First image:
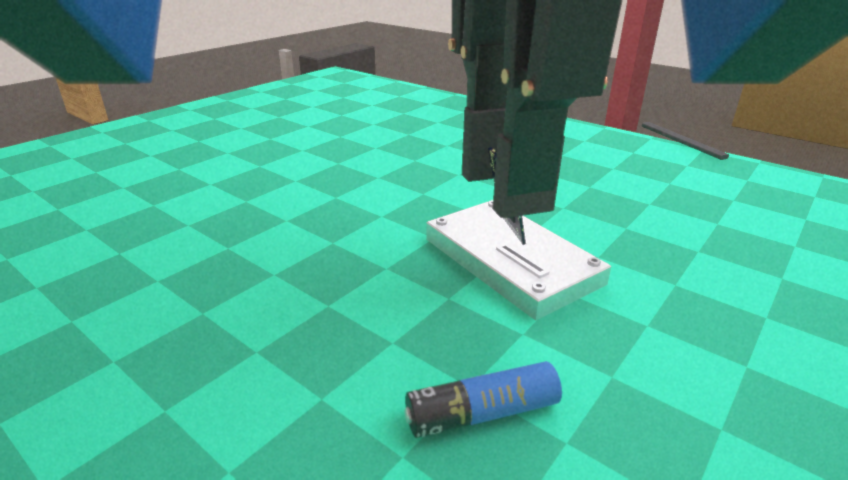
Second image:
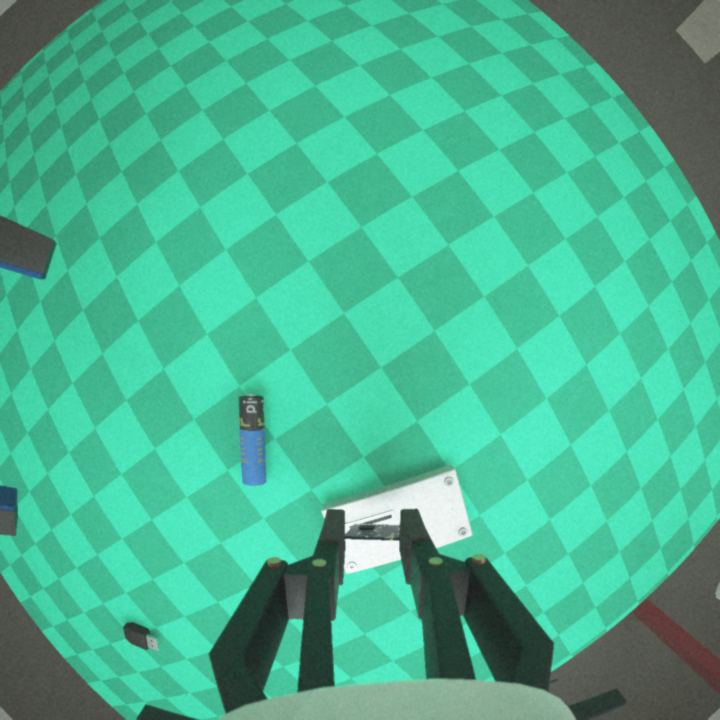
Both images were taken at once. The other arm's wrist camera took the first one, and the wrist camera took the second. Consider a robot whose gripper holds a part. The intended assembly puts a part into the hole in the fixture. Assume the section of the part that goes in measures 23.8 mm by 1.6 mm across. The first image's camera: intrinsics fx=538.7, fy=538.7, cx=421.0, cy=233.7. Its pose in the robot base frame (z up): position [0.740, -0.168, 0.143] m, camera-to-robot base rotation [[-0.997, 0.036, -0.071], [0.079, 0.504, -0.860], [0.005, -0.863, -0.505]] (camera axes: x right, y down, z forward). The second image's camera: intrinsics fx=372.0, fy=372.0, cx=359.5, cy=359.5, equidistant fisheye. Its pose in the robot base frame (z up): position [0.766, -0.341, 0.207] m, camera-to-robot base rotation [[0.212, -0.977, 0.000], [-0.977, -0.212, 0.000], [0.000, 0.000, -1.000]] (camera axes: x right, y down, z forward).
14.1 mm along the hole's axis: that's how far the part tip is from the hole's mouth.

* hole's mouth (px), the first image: (522, 258)
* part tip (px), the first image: (512, 229)
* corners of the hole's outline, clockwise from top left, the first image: (501, 246), (505, 245), (544, 270), (540, 272)
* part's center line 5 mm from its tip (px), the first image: (511, 220)
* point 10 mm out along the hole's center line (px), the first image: (524, 238)
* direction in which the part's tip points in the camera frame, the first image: [0.23, 0.73, 0.65]
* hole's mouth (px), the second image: (370, 522)
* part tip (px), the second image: (377, 525)
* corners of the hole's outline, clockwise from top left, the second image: (348, 526), (391, 514), (392, 518), (350, 530)
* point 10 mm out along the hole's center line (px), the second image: (371, 530)
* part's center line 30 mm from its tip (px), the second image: (372, 536)
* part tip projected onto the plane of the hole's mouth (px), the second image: (376, 514)
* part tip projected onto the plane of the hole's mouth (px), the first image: (509, 256)
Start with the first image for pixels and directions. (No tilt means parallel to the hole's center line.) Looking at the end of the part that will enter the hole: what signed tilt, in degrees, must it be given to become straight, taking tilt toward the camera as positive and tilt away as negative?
14°
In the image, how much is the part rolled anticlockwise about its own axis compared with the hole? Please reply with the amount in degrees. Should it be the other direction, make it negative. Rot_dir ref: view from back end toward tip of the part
-18
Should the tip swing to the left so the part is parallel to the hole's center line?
yes
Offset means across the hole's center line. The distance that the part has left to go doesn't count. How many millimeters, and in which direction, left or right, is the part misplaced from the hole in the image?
5.5 mm, left
